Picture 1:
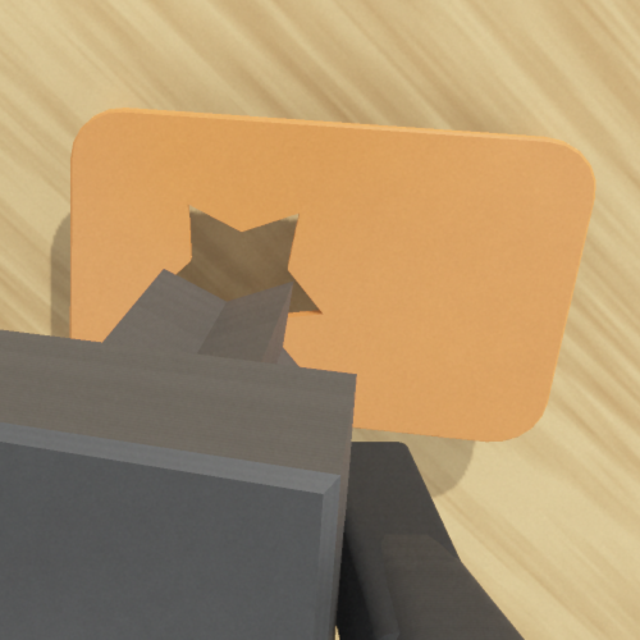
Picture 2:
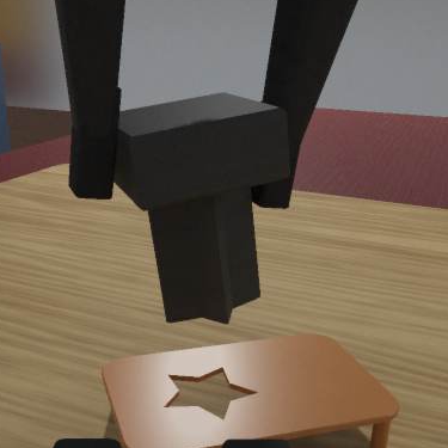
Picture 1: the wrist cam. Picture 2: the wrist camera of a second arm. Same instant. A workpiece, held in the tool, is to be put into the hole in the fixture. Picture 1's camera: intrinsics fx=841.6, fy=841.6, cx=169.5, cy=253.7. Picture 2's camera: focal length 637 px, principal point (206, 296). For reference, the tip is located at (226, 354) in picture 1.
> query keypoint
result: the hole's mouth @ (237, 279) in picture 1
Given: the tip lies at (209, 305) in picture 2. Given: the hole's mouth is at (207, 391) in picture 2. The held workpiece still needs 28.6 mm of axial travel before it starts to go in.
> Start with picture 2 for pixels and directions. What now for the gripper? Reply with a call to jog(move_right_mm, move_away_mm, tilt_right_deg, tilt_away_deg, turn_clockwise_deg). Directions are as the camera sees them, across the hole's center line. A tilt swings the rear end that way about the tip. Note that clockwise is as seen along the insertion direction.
jog(0.1, -0.3, 8, 2, 3)
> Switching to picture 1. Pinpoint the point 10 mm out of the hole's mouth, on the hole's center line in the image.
(234, 303)
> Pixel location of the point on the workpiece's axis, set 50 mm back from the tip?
(100, 608)
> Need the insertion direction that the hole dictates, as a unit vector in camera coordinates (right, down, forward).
[0.13, -0.34, 0.93]
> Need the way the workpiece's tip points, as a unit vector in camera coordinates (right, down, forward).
[0.27, -0.32, 0.91]
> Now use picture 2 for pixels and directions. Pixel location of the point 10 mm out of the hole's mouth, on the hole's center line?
(208, 362)
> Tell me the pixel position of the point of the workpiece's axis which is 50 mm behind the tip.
(185, 130)
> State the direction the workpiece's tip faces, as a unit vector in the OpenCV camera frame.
[0.12, 0.89, 0.44]
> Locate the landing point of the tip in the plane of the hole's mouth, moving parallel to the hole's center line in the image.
(207, 390)
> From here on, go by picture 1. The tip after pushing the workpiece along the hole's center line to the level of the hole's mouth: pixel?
(237, 278)
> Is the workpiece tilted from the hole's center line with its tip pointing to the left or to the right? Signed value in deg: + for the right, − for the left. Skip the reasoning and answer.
8.5
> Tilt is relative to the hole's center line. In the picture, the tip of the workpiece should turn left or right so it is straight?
left
